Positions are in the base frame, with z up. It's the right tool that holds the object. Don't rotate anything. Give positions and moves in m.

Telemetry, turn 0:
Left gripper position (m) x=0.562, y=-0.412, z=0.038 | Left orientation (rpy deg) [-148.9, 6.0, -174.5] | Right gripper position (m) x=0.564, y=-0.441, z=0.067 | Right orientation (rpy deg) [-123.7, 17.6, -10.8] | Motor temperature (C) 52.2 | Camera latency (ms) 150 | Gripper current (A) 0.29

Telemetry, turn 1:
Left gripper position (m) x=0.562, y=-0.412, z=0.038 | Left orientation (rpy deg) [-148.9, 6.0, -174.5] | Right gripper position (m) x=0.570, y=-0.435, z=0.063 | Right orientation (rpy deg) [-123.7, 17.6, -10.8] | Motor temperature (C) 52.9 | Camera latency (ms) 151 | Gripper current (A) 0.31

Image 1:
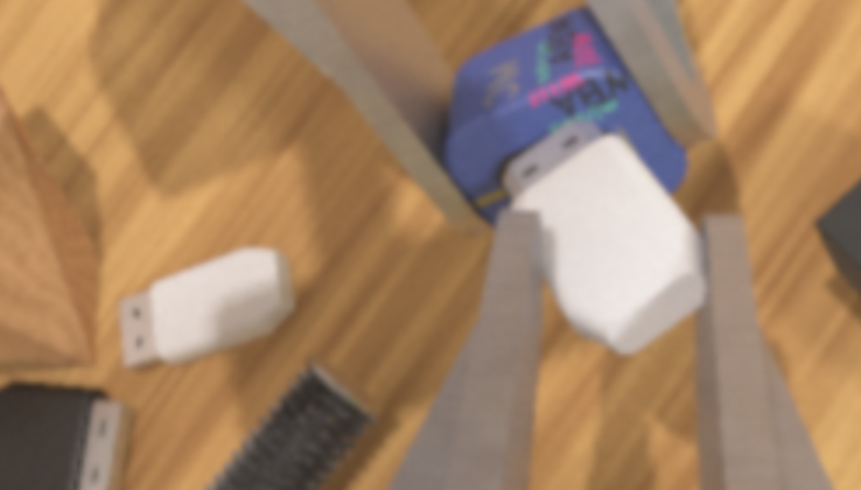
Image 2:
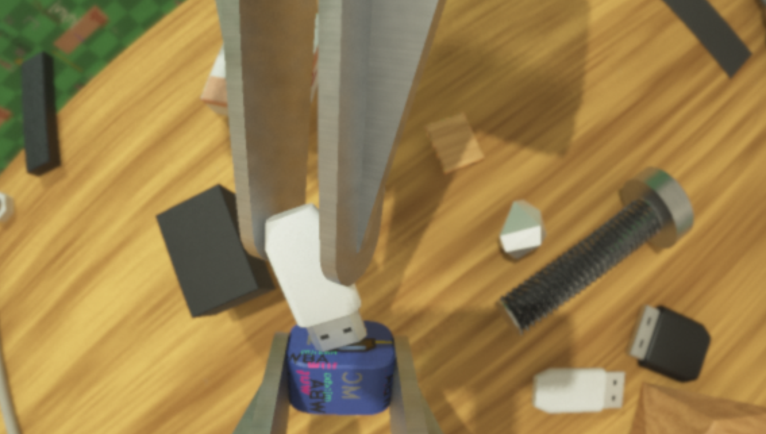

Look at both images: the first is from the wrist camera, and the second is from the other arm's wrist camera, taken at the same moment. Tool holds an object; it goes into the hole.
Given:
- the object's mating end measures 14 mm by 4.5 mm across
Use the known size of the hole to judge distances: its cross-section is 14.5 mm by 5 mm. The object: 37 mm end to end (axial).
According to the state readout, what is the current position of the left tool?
x=0.562, y=-0.412, z=0.038

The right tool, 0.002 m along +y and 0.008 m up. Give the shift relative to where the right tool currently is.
x=0.000, y=0.002, z=0.008
